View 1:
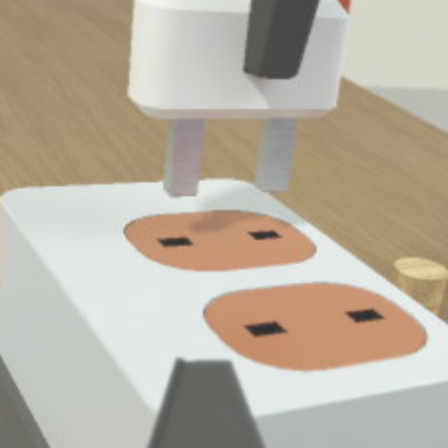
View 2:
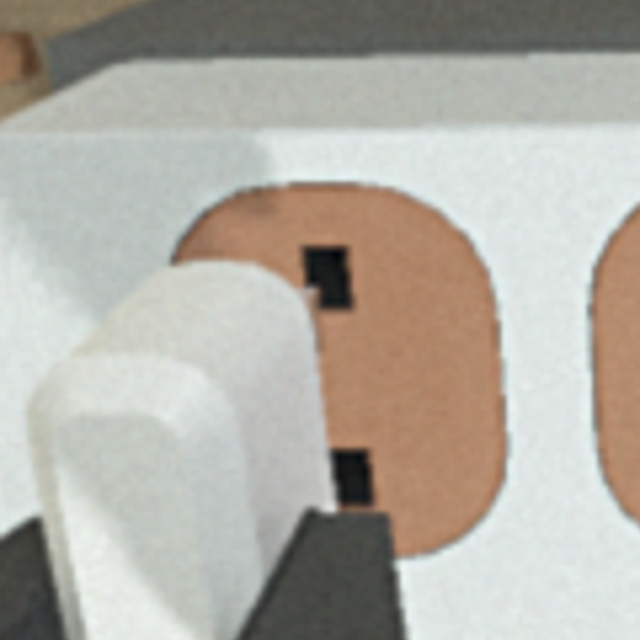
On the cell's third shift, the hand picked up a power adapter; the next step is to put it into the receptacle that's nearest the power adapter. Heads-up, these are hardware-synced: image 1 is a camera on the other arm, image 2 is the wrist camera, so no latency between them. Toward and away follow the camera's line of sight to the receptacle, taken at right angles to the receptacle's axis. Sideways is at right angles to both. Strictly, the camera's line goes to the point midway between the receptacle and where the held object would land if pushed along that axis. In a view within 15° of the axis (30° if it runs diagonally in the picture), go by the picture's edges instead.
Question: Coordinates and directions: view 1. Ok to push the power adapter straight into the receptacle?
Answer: Yes. It's lined up and straight, so guide it straight in.
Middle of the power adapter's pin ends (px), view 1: (226, 191)
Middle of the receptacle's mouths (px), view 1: (221, 238)
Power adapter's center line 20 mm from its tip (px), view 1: (236, 102)
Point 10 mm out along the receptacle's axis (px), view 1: (226, 196)
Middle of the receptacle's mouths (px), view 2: (339, 382)
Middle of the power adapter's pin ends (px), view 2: (313, 426)
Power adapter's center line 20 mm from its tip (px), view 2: (253, 526)
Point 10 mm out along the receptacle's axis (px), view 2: (315, 422)
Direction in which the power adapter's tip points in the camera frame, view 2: [0.01, -0.38, 0.93]
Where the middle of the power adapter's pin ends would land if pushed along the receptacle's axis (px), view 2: (339, 382)
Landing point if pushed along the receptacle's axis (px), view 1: (221, 238)
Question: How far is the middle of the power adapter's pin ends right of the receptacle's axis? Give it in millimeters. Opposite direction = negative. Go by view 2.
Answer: 0.0
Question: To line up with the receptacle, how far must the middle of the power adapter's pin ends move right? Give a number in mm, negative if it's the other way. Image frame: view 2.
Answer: 0.0
